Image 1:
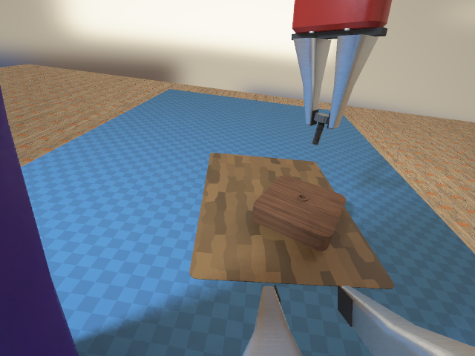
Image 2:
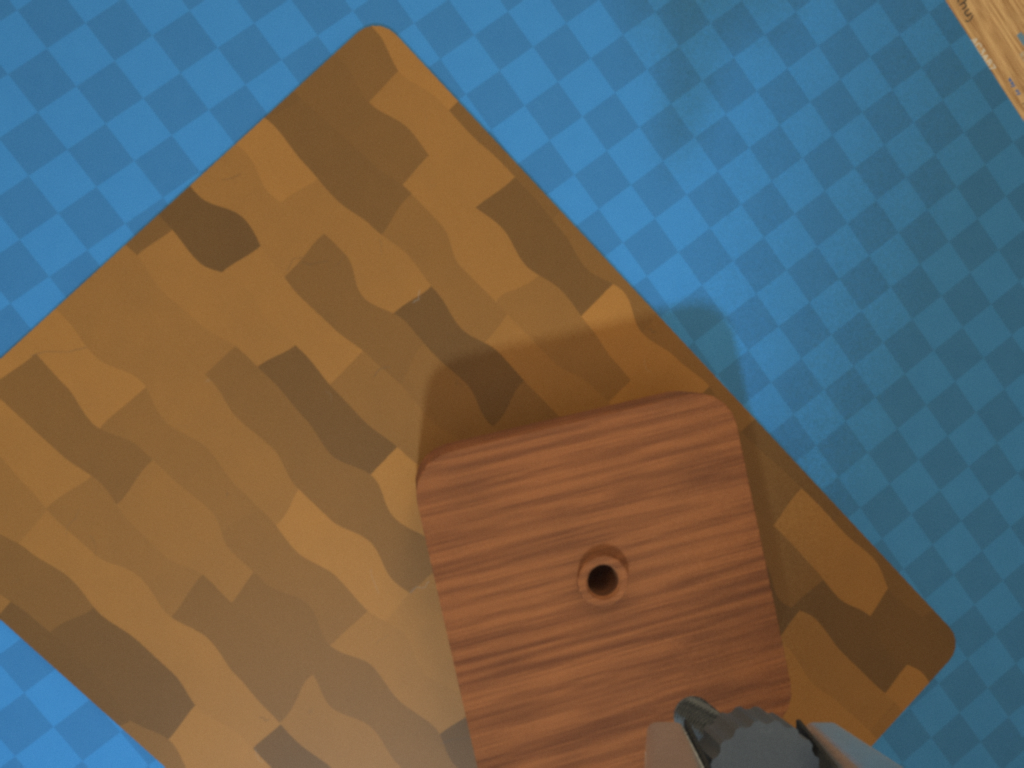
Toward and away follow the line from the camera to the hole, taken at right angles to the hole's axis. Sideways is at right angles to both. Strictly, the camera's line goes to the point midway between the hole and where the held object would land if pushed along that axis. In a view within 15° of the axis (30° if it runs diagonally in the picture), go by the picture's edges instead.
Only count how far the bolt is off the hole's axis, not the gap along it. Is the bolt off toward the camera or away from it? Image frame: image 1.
toward
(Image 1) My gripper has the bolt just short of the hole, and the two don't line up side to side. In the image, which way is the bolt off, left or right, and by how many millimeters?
Left, 3.1 mm
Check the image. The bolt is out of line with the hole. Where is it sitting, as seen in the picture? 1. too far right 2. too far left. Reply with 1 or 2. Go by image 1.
2
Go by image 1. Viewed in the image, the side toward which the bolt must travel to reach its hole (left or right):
Right
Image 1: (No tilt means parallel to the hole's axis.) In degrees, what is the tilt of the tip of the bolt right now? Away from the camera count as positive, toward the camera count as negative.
-6°
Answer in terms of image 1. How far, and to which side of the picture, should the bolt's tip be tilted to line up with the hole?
3° to the right
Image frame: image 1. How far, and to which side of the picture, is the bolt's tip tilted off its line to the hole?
3° to the left
